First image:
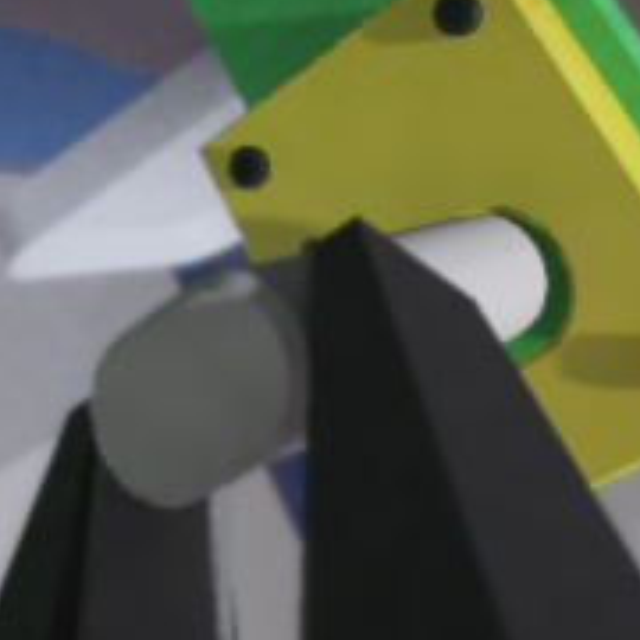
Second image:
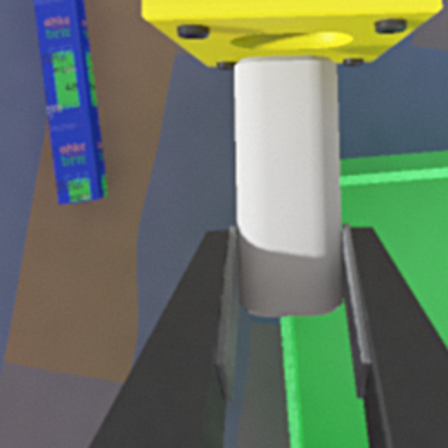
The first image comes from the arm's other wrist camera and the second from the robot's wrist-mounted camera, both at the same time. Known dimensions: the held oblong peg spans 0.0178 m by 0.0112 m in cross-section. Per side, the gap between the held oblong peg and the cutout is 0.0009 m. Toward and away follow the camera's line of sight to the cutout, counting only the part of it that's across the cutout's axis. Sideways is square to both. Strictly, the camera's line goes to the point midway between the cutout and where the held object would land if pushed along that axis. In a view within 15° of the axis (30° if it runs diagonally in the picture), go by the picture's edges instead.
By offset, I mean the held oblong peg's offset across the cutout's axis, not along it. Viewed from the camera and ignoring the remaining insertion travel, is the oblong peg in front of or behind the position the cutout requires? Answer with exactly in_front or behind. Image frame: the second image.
behind

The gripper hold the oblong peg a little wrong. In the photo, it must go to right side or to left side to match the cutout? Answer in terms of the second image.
Right side

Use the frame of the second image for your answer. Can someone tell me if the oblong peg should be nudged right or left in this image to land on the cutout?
It should be nudged right.

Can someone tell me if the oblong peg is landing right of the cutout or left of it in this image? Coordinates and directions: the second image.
It's landing left of it.
